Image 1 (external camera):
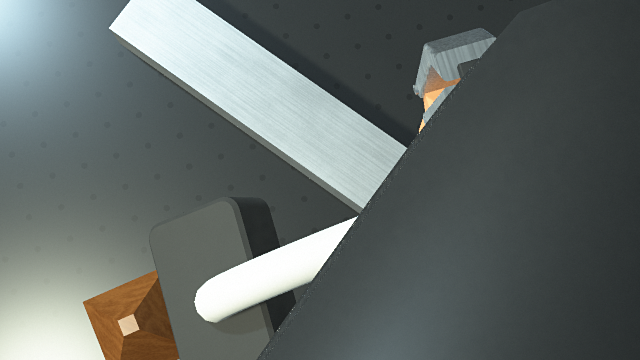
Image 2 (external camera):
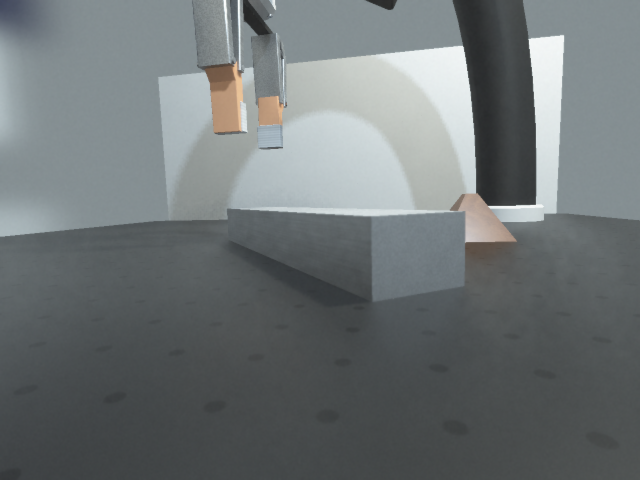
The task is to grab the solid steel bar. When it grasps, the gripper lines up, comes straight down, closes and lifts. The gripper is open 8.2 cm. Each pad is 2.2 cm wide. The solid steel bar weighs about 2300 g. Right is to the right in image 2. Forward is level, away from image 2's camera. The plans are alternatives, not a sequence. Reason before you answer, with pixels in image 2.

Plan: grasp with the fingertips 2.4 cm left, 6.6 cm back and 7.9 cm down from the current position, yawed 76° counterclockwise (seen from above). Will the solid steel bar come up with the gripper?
Open fingertips: (172, 234) and (254, 237)
Their height above the table: 1.0 cm
Way in: a finger hits the solid steel bar at (256, 211).
Answer: No

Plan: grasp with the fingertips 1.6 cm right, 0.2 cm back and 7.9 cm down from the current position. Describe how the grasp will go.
Open fingertips: (256, 231) and (287, 223)
Their height above the table: 1.1 cm
Way in: a finger hits the solid steel bar at (242, 209).
Answer: A finger hits the solid steel bar on the way in.

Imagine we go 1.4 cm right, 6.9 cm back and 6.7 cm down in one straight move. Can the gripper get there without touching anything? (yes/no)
Path of the gripper's tip: (253, 141) to (259, 218)
Height above the table: 8.9 cm to 2.2 cm
After 8.8 cm, a finger hits the solid steel bar at (267, 208).
Answer: no
